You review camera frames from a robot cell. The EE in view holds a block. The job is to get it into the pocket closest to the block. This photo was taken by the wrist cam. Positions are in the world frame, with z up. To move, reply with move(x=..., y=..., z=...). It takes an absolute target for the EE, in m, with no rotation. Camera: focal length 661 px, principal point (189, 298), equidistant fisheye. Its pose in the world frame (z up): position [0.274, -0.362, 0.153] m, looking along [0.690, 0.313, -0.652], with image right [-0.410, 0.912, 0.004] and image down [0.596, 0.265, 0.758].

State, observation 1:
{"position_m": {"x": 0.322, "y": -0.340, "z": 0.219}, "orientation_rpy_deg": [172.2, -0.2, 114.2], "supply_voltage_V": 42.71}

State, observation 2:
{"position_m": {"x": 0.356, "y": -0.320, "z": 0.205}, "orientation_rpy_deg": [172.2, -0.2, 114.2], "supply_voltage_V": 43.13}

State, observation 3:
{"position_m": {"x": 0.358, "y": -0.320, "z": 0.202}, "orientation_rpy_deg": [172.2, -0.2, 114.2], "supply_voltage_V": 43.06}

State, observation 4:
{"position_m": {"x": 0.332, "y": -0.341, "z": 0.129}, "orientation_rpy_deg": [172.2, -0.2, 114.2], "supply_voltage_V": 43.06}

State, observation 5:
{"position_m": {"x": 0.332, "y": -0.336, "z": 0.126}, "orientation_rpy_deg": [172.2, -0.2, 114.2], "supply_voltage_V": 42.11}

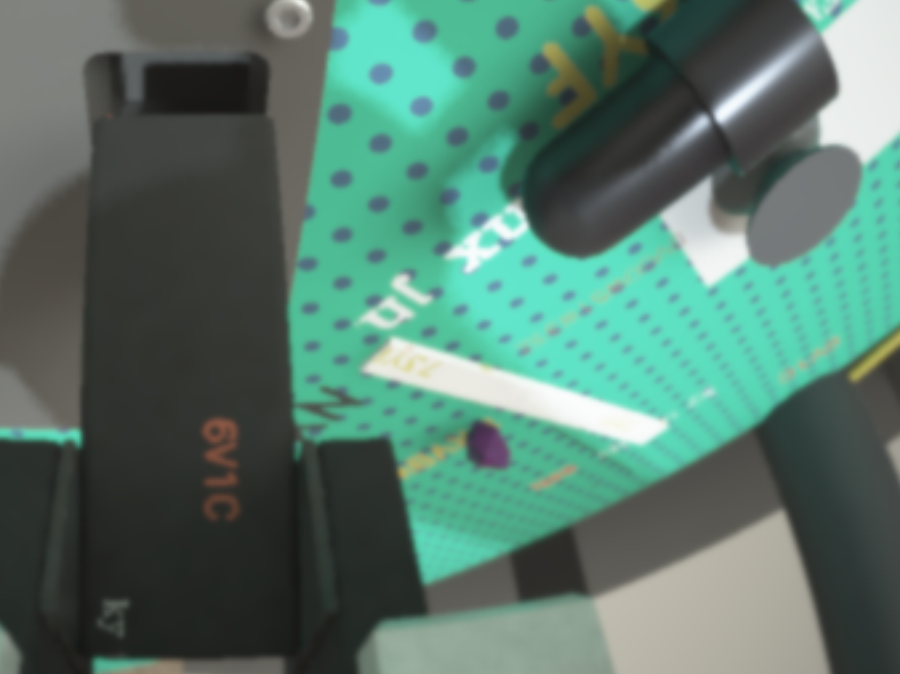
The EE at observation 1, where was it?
{"x": 0.322, "y": -0.340, "z": 0.219}
